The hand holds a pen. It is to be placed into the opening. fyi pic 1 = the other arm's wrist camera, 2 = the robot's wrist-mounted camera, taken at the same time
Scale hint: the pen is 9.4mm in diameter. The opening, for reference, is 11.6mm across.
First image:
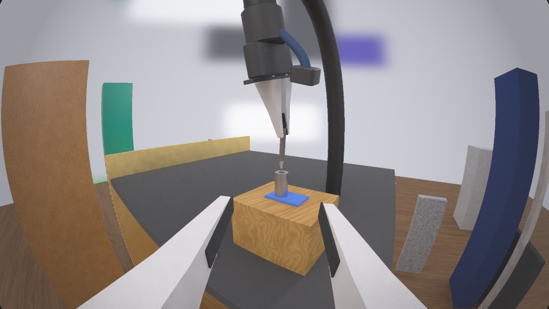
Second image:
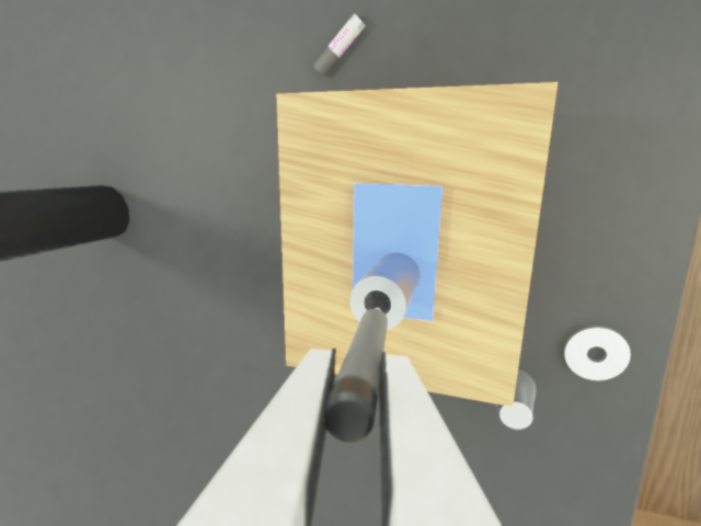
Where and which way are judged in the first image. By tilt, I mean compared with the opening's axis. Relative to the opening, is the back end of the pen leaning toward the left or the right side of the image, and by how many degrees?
Toward the right side, 2.1 degrees
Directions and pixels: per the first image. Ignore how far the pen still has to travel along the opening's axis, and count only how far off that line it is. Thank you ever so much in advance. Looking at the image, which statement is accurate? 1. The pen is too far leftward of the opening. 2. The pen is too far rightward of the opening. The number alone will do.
1
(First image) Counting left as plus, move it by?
-1.3 mm
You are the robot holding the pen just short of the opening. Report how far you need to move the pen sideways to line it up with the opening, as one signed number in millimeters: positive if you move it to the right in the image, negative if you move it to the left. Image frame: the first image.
+1.3 mm
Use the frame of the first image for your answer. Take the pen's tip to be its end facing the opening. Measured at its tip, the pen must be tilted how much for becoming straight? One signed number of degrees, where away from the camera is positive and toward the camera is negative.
-12.8°
